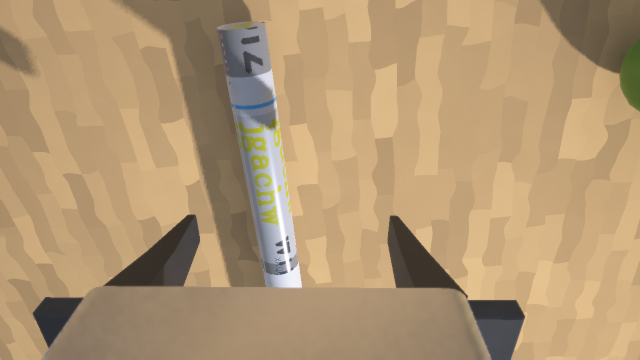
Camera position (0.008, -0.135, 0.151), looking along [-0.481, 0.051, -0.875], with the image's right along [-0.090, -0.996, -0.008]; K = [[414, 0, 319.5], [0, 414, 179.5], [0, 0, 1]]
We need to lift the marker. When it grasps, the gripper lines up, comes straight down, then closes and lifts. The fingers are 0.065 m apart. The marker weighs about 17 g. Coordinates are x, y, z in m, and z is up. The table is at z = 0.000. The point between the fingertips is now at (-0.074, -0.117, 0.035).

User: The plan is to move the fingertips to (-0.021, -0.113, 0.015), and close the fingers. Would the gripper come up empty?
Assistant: Yes.

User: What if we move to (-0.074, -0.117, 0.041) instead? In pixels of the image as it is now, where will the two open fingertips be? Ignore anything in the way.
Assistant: (193, 237) and (390, 238)

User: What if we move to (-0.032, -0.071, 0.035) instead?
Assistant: (14, 124) and (231, 125)
